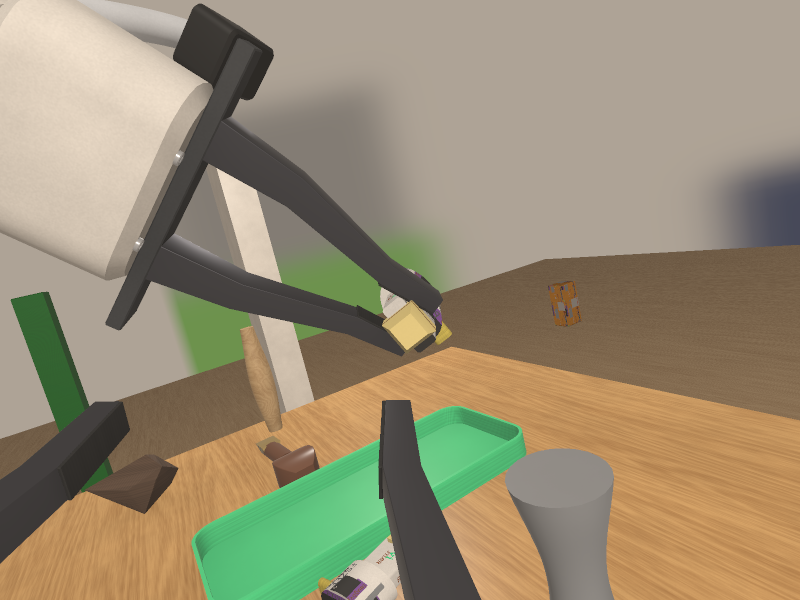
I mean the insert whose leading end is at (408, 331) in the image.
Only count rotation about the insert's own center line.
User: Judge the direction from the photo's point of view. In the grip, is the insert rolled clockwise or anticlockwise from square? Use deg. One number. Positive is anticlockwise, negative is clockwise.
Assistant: -16
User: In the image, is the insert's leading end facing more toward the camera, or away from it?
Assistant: Toward
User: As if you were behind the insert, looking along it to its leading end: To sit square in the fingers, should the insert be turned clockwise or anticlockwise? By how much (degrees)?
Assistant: Clockwise, 16°
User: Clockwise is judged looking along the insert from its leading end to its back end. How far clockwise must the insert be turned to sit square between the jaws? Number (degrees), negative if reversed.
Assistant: -16
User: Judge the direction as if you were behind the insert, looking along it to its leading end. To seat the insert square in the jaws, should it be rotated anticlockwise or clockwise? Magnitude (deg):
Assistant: Clockwise, 16°
